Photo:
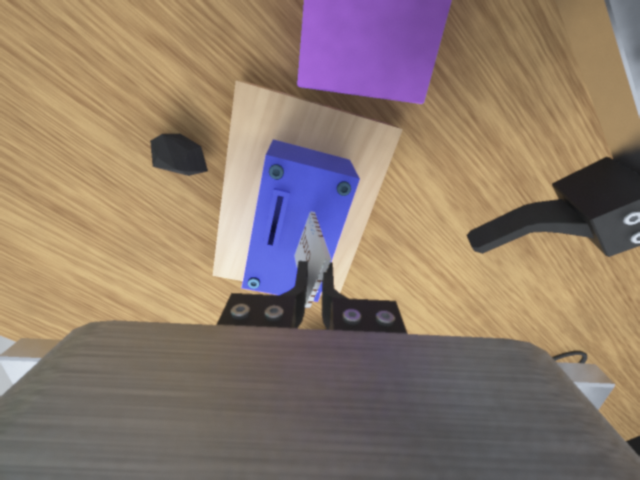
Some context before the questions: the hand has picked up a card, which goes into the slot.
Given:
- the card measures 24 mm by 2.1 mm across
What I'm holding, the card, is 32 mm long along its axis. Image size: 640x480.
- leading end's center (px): x=304, y=234
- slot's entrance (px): x=275, y=221
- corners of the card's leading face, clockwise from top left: x=310, y=211, x=314, y=211, x=298, y=256, x=294, y=255
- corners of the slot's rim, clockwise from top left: x=277, y=195, x=283, y=196, x=272, y=245, x=267, y=244
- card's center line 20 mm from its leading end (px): x=311, y=263
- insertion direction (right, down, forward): [-0.05, -0.49, 0.87]
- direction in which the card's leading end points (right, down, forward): [-0.19, -0.58, 0.79]
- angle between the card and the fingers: 16 degrees
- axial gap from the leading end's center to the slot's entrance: 1.8 mm
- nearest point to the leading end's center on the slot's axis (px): x=274, y=223
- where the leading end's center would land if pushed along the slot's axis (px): x=304, y=232
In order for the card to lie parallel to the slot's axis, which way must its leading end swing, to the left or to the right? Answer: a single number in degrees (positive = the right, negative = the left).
9
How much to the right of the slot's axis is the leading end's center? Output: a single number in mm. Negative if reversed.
13.1
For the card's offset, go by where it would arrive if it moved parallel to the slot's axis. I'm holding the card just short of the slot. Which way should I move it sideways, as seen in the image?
Left.
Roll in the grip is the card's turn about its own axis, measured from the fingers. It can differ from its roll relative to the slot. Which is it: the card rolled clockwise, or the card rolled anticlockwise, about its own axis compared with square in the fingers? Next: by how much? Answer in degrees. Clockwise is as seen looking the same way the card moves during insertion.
16 degrees clockwise
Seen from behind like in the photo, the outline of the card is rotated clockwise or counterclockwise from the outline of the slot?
clockwise
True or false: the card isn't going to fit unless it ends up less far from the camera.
True
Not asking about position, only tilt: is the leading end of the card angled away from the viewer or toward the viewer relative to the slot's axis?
toward
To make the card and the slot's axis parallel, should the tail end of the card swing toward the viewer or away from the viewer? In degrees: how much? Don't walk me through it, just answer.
5 degrees toward
